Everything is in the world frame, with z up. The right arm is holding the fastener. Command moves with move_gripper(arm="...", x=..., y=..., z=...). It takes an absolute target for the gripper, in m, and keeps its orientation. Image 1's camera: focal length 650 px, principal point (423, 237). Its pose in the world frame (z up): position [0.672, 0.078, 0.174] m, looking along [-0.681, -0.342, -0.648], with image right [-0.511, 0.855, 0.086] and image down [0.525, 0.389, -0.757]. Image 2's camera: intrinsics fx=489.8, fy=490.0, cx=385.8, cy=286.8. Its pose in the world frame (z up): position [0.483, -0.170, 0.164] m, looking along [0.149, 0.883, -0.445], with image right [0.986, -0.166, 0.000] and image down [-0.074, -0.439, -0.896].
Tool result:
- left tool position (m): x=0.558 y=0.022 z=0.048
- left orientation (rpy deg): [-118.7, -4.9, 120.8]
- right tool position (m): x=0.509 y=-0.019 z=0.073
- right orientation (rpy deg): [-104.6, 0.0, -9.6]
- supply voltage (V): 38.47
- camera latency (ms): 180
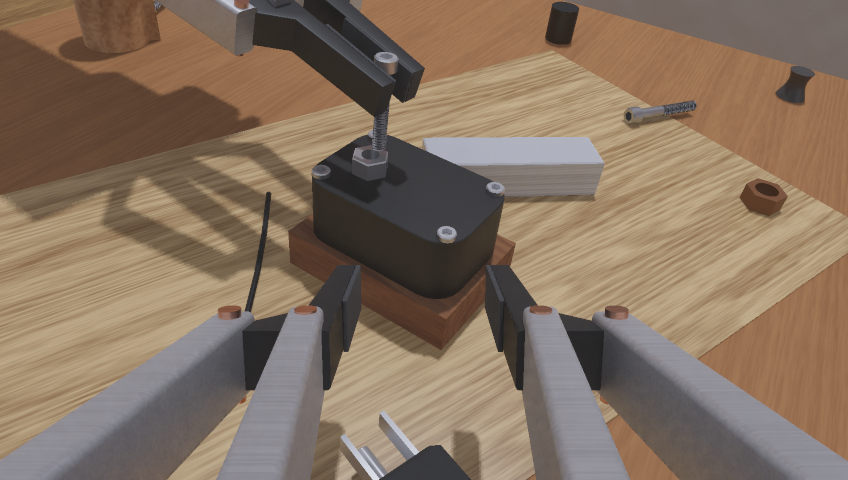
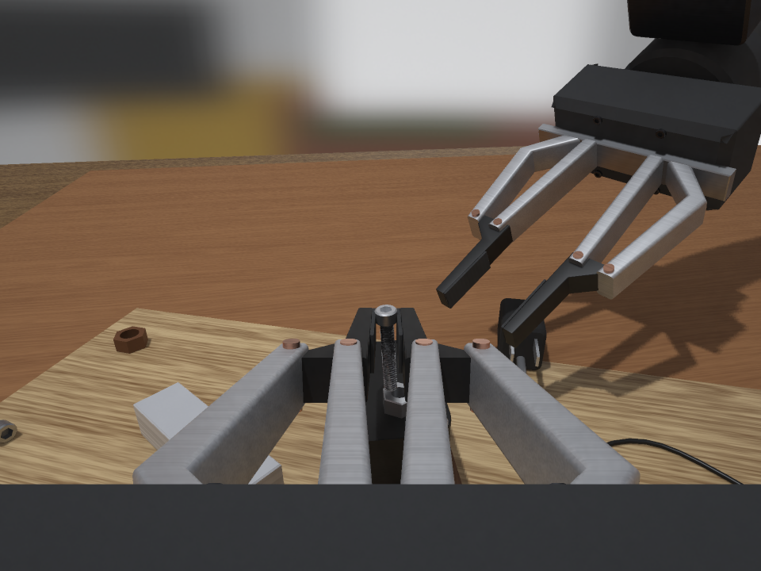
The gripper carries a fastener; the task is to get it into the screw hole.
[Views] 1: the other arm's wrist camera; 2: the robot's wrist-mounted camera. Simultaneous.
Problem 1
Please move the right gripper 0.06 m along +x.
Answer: move_gripper(arm="right", x=0.569, y=-0.019, z=0.073)
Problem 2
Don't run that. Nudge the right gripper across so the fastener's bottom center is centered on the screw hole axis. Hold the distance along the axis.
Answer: move_gripper(arm="right", x=0.512, y=-0.020, z=0.073)
